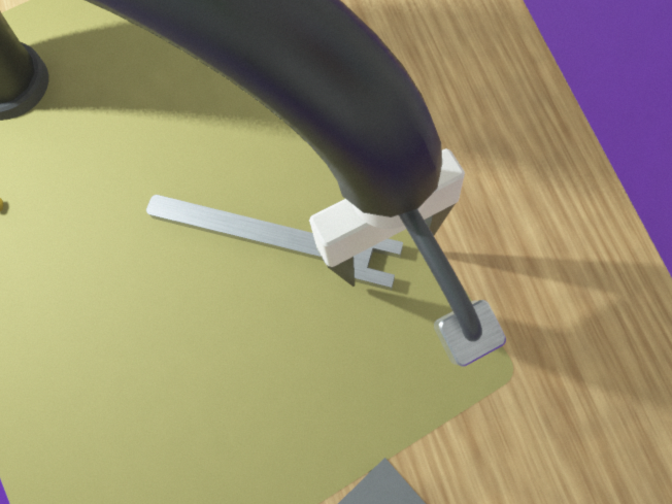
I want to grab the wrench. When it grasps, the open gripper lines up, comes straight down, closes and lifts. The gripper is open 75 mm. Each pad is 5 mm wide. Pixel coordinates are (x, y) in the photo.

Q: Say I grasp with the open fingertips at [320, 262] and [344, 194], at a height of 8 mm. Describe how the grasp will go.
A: It swings in the fingers, since they grip too far from its center of mass.
